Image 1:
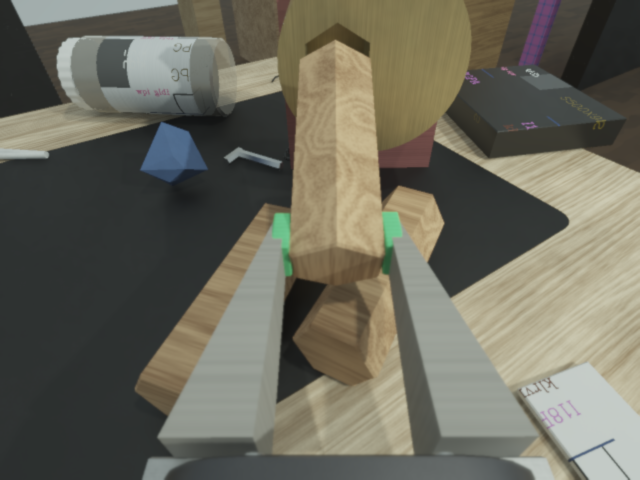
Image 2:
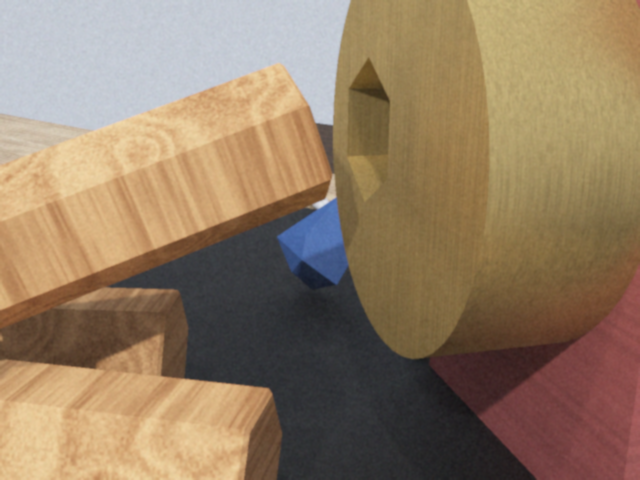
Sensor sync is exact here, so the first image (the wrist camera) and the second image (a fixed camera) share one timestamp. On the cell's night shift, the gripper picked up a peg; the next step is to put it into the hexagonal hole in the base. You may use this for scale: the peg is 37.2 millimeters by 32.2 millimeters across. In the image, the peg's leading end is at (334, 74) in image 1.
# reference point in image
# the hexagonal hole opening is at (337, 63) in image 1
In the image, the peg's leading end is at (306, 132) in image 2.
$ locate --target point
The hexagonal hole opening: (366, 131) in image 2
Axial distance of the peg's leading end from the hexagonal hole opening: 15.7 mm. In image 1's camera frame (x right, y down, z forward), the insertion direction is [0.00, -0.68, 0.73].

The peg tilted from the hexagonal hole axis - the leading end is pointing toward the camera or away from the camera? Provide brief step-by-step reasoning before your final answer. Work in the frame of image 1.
If it were straight, the peg would be seen about 20° from end-on
It's seen about 39° from end-on
Its back end leans 39 - 20 = 19° away from the camera, so its leading end points toward the camera
=> Toward
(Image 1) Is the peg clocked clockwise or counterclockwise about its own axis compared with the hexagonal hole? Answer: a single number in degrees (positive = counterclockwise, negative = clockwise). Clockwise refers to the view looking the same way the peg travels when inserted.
0
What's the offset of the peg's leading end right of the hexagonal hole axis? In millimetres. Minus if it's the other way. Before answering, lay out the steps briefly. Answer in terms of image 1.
Leading end at (334, 74), hexagonal hole at (337, 63)
Gap along the axis ≈ 15.7 mm
Pushed straight in, it lands at (334, 63)
Its miss has a component of 3.0 px left
Scale that way ≈ 1.96 px/mm
Offset = 3.0 / 1.96 = 1.5 mm
=> -1.5
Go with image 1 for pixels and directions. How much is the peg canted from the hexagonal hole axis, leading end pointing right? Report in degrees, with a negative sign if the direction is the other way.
+3
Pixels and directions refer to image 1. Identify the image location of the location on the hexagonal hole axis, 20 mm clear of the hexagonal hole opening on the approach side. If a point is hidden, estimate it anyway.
(338, 78)
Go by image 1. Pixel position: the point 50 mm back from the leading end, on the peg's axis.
(335, 156)
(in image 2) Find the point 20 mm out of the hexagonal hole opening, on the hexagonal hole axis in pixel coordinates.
(291, 133)
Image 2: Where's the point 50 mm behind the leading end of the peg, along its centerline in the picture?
(119, 203)
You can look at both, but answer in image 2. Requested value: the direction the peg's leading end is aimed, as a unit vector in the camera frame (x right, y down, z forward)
[0.92, -0.37, 0.14]
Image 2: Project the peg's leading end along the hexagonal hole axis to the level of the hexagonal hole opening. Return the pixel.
(364, 130)
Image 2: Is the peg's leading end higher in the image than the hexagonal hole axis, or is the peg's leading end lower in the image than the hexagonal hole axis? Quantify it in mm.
Higher, 0.2 mm
